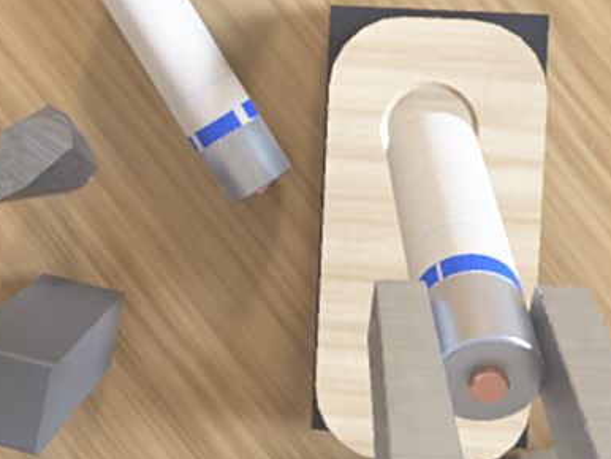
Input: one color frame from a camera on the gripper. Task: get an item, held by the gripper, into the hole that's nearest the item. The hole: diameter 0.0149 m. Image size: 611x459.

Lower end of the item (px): (431, 149)
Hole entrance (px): (429, 129)
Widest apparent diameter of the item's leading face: 91 px
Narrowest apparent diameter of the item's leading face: 74 px
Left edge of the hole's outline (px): (386, 129)
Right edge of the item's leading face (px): (476, 147)
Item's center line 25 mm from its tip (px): (455, 251)
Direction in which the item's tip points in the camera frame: [0.00, -0.49, 0.87]
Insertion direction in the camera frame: [0.14, -0.03, 0.99]
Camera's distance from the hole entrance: 22.1 cm
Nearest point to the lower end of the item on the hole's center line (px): (431, 144)
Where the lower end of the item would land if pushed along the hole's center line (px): (428, 134)
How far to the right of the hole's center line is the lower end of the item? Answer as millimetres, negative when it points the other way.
0
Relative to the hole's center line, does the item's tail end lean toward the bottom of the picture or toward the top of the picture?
Down
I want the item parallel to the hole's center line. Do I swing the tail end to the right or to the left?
Left
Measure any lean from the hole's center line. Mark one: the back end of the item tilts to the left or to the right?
right
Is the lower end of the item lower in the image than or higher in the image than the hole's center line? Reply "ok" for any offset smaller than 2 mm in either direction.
ok
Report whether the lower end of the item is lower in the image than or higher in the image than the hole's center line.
Lower
